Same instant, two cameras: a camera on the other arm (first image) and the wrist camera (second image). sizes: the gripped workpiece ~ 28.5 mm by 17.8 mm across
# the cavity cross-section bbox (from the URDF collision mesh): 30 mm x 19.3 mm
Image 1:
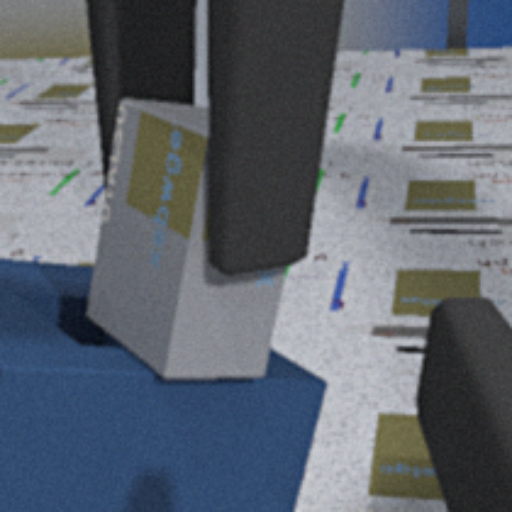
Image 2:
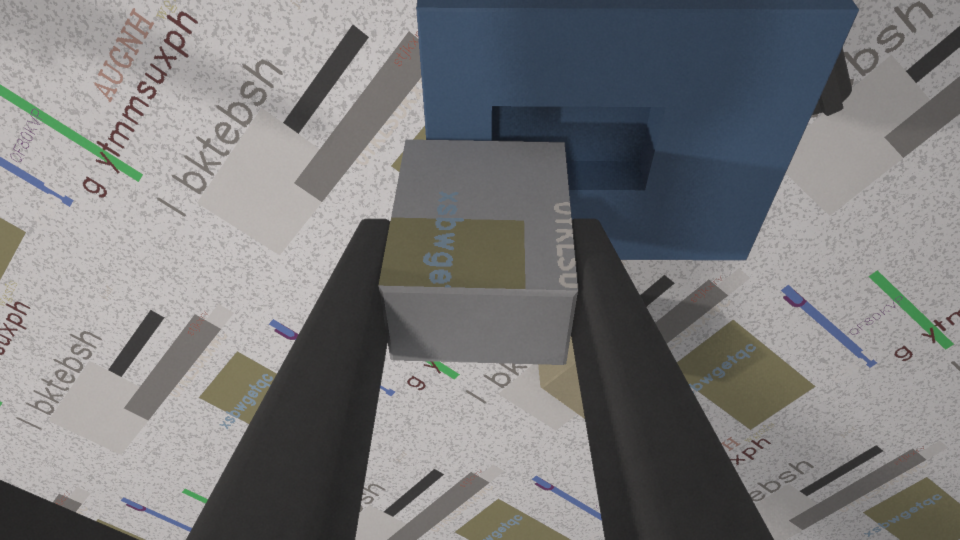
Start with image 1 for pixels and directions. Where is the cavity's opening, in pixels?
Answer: [96, 320]
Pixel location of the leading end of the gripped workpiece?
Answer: [171, 348]
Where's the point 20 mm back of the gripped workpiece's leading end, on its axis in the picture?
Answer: [193, 227]
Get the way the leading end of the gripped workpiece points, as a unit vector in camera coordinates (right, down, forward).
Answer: [-0.16, 0.93, 0.34]
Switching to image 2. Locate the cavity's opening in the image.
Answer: [572, 150]
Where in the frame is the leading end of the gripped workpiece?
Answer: [484, 177]
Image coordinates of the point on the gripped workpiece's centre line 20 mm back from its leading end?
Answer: [481, 252]
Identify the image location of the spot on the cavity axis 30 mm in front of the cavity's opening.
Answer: [588, 275]
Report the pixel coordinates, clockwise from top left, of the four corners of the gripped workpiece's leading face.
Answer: [409, 140], [560, 143], [552, 212], [415, 209]
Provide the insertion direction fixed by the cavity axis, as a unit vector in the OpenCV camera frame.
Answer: [0.01, -0.76, 0.65]
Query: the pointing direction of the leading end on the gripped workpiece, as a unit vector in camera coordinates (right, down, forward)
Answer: [0.03, -0.72, 0.69]
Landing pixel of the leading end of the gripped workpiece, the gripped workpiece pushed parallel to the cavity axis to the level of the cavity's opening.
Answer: [484, 174]
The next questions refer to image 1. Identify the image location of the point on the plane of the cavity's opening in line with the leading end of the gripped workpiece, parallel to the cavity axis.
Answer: [170, 353]
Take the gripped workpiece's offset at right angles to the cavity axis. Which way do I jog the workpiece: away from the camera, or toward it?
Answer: away
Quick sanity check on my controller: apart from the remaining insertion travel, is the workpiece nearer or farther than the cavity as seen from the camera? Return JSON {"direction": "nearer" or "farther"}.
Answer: {"direction": "nearer"}
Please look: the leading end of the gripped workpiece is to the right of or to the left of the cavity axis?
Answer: Right
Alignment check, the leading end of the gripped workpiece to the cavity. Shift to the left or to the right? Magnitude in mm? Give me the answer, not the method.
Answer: 13.2 mm left
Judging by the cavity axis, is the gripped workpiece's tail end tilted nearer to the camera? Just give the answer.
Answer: Yes
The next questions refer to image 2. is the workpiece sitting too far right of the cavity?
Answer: no
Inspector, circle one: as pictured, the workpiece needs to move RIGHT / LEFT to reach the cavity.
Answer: Right
